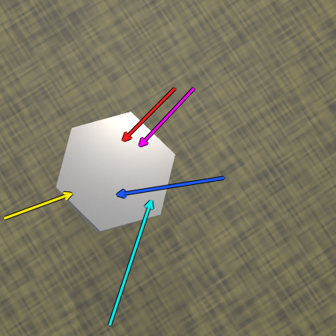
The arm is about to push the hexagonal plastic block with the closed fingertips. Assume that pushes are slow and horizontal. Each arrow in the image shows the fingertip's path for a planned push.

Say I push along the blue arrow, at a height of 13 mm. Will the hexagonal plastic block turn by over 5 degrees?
Yes
